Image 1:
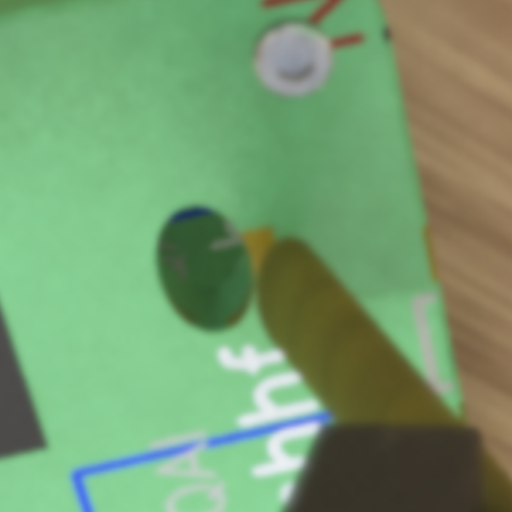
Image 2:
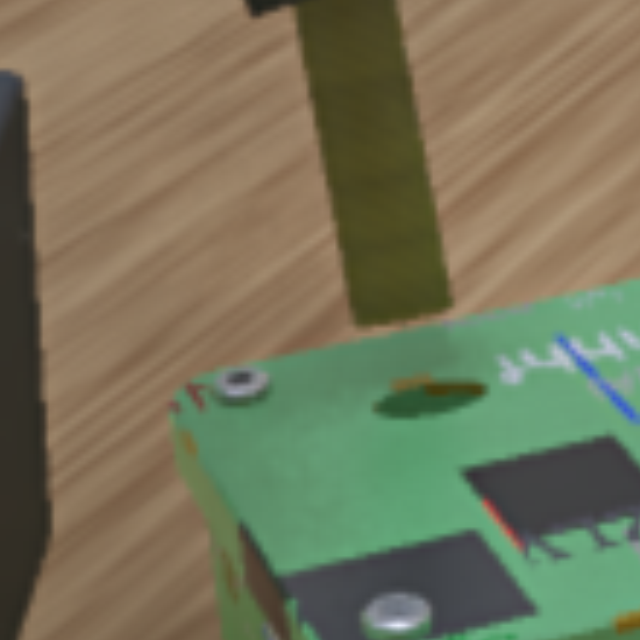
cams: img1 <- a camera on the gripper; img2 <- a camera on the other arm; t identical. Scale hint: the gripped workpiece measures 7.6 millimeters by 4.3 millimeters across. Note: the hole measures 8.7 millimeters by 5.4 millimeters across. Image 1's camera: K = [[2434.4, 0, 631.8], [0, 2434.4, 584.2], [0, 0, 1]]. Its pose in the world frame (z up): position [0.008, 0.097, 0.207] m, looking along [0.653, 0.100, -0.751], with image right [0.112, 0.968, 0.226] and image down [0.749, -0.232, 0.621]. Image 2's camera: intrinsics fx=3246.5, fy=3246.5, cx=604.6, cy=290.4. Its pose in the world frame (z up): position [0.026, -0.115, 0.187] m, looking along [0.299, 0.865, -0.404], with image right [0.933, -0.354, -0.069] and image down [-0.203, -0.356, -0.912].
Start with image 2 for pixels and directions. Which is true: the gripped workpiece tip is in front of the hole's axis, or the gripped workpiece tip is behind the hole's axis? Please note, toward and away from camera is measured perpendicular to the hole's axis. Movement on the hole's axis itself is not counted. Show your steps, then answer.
Image 2: tip at [404, 317], hole at [431, 399]
Image 1: tip at [291, 294], hole at [205, 270]
Let g be the gap along the axis, d the offset away from image 2's camera, and s the offset to the right in image 2
s ≈ -1.4 mm
In image 2 it looks 6.2 mm out along the axis: 0.9 g + 0.43 d = 6.2
In image 1 it looks 4.5 mm across the axis (right is positive): 0.98 d - 0.19 s = 4.5
Solving: g = 4.8 mm, d = 4.3 mm
So: Behind
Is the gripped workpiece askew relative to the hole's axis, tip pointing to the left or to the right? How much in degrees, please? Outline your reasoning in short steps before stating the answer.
Tip at [404, 317]
20 mm back along its center line: [353, 49]
If it were straight, that would be at [377, 61]
The difference has a component of 23.1 px to the left
At about 13.98 px/mm, that's 23.1 / 13.98 = 1.7 mm
Its rear end leans asin(1.7 / 20) = 5° that way, so its tip points to the right
So: 5 degrees right
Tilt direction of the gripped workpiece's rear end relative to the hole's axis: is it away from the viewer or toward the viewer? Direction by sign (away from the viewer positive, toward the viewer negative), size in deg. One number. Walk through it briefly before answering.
If it were straight, the gripped workpiece would be seen about 66° from end-on
It's seen about 80° from end-on
Its rear end leans 80 - 66 = 14° away from the viewer, so its tip points toward the viewer
So: 14
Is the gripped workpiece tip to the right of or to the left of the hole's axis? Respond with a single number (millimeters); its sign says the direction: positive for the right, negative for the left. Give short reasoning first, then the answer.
Tip at [404, 317], hole at [431, 399]
Gap along the axis ≈ 4.8 mm
Pushed straight in, it lands at [410, 376]
Its miss has a component of 18.7 px to the left
Scale that way ≈ 13.63 px/mm
Offset = 18.7 / 13.63 = 1.4 mm
So: -1.4
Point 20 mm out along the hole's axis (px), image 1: [242, 473]
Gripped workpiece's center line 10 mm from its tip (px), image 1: [360, 377]
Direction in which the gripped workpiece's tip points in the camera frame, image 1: [-0.47, -0.53, 0.71]
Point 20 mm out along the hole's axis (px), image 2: [405, 143]
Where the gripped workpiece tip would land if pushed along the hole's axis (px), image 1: [281, 250]
